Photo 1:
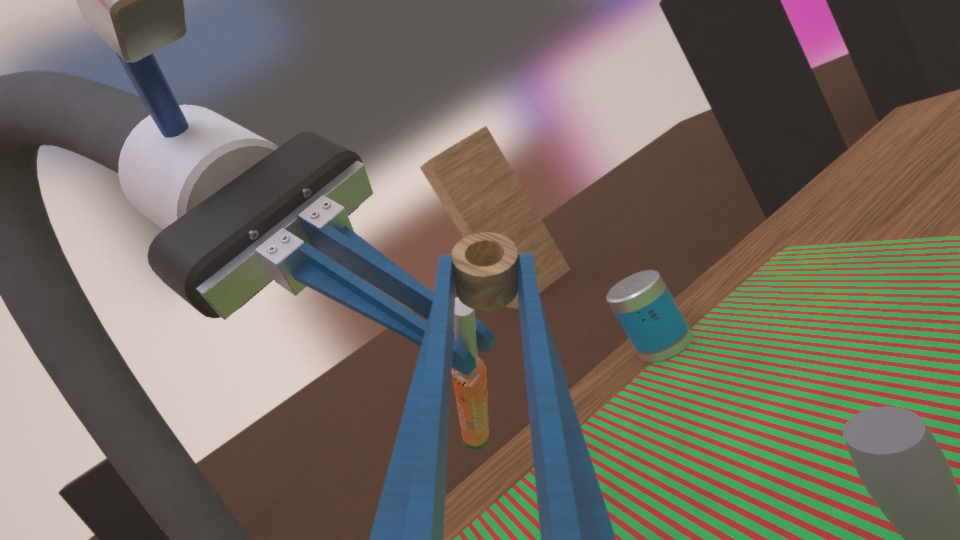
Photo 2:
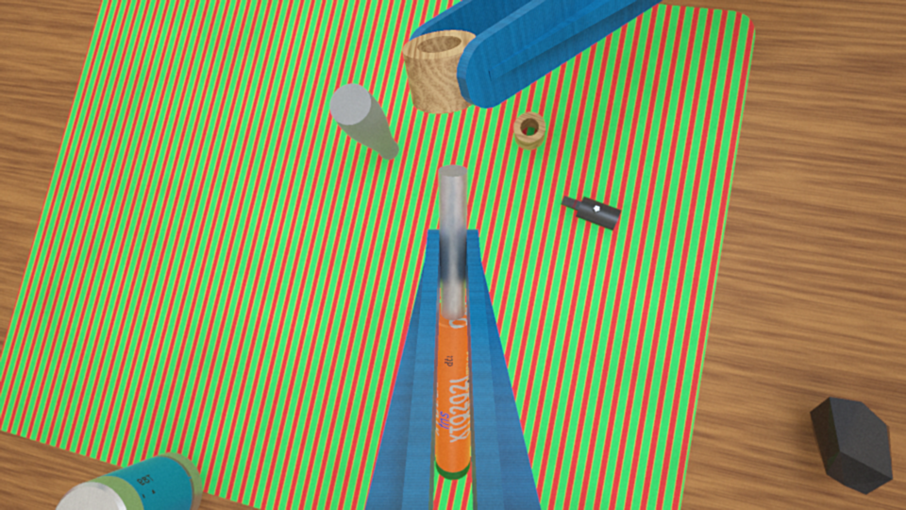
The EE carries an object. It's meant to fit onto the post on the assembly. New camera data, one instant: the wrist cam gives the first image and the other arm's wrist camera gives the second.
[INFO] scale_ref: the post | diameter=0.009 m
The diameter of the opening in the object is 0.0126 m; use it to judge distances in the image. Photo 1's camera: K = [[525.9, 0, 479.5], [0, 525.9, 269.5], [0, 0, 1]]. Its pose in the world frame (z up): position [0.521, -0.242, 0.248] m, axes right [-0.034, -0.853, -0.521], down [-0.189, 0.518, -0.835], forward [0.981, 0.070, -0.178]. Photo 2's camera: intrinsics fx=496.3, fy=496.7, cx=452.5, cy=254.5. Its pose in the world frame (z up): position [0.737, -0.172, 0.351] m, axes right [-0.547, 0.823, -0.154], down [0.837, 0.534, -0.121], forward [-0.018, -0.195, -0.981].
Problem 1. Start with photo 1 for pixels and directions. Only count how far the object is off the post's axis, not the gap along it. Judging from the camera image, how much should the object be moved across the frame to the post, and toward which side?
9.2 mm toward the left

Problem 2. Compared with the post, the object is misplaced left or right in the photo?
Right

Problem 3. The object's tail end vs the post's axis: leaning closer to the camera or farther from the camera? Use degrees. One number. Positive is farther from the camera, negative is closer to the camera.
11

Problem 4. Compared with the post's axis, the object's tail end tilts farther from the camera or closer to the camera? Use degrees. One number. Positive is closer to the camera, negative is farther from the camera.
-11

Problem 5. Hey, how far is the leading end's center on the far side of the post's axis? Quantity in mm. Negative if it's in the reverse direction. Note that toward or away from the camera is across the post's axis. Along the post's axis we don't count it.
-5.6

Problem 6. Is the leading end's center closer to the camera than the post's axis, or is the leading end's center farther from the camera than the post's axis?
Closer
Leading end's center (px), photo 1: (487, 288)
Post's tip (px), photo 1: (462, 305)
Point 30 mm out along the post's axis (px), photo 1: (457, 257)
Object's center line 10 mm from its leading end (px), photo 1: (485, 266)
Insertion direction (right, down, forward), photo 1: [0.03, 0.58, 0.81]
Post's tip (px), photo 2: (452, 170)
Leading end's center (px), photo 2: (447, 97)
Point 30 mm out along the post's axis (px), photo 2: (452, 68)
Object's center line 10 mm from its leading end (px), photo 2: (442, 65)
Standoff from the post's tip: 19.1 mm
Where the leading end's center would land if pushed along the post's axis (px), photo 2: (447, 157)
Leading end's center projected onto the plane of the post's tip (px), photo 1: (487, 316)
